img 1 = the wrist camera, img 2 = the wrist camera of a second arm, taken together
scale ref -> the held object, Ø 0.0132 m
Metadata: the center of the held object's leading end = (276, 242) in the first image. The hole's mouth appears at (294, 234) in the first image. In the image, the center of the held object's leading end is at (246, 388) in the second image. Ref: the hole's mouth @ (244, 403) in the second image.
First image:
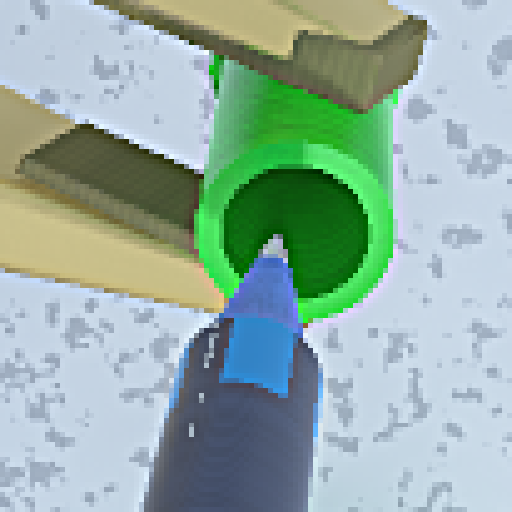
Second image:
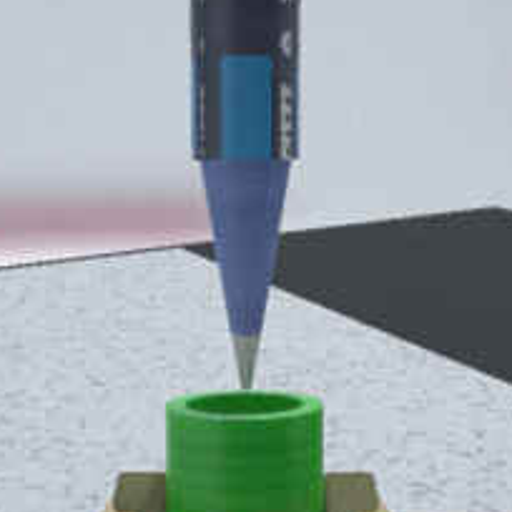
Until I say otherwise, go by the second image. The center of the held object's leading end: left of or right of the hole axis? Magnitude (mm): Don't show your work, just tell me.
Right, 0.3 mm

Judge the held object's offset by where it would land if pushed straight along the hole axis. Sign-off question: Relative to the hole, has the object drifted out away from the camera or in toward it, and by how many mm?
In toward the camera, 1.8 mm

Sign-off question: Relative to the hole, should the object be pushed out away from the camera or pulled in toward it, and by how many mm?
Out away from the camera, 1.8 mm

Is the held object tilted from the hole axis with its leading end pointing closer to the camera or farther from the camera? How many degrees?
Farther, 3°

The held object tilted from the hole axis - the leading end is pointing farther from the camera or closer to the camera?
Farther

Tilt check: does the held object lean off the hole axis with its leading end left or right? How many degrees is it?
0°
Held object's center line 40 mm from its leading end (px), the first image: (237, 447)
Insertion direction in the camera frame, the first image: [0.07, -0.51, 0.86]
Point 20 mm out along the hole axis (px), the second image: (242, 247)
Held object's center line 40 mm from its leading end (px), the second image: (245, 63)
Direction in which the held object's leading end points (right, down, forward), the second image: [0.00, 0.98, 0.18]
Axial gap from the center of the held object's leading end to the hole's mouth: 2.2 mm
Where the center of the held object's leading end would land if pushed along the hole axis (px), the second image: (246, 406)
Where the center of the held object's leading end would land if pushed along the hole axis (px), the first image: (277, 232)

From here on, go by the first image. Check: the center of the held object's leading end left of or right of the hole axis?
Left

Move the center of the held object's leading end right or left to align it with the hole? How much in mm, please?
Right, 1.8 mm
